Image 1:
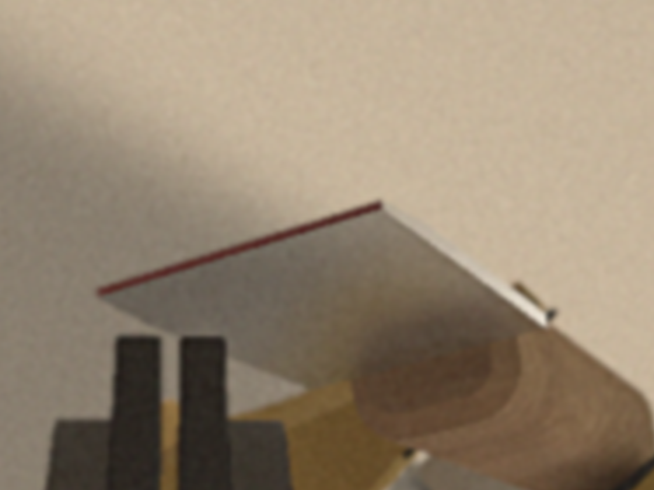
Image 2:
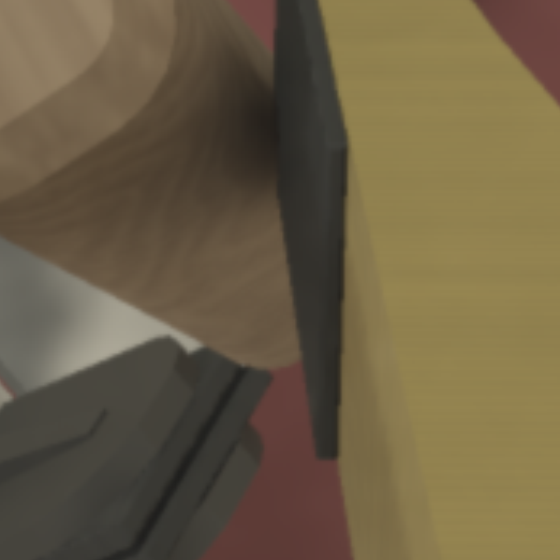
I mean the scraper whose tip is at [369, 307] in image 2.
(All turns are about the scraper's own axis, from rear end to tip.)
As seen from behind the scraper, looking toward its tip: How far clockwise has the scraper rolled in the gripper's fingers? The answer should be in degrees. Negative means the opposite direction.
-30

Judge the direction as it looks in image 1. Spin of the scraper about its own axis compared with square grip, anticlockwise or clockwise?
Clockwise
